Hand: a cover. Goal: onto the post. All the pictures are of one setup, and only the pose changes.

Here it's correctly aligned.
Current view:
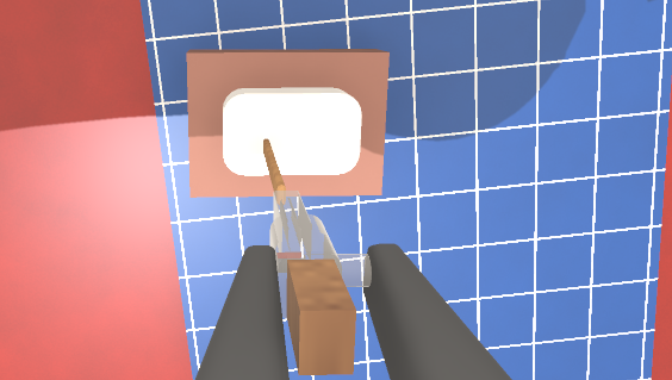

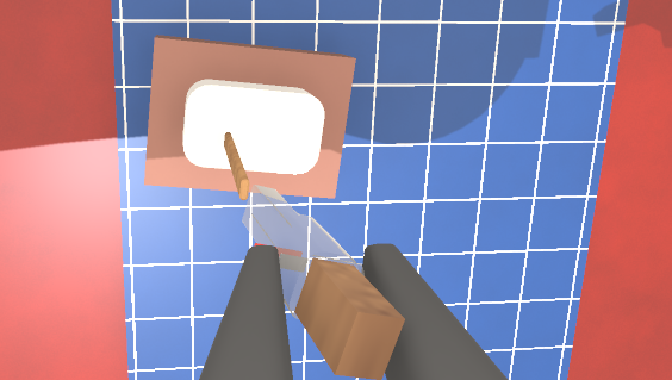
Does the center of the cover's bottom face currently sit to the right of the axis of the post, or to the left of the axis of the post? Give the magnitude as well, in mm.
2.1 mm right

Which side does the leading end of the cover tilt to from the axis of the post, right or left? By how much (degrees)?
8° left

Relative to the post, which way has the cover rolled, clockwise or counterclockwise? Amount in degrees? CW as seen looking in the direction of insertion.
11° clockwise

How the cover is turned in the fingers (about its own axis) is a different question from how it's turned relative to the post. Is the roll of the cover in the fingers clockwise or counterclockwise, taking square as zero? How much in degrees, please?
17° clockwise

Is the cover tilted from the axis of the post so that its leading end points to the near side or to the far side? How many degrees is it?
5° to the near side

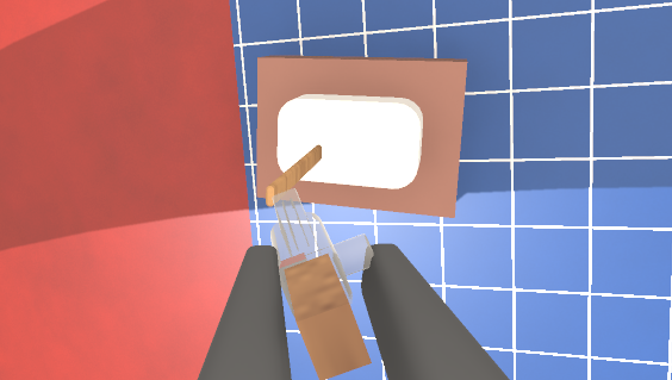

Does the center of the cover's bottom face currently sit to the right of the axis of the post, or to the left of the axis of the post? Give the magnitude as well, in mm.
8.8 mm right

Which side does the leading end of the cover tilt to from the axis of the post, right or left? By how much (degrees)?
22° left

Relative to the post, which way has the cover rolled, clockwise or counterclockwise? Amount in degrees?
21° counterclockwise

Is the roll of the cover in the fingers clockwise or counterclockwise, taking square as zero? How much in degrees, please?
21° counterclockwise

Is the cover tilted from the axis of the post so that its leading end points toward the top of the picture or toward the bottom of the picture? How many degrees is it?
1° up

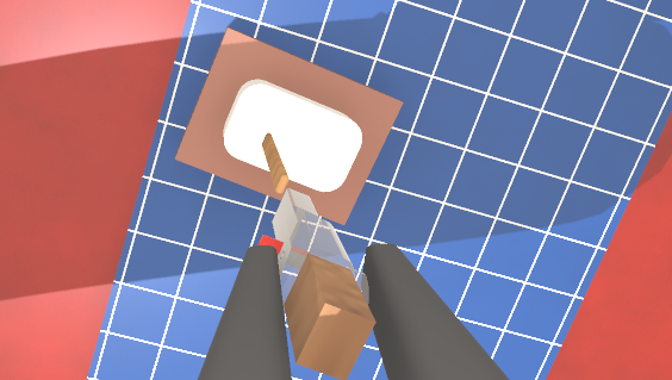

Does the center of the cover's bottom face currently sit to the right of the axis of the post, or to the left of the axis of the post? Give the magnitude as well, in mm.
0.1 mm left

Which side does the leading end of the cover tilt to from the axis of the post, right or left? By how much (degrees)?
0°

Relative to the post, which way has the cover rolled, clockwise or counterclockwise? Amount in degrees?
0°

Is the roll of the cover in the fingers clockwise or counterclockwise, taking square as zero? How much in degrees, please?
23° clockwise

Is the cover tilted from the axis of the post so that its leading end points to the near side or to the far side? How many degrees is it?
0°
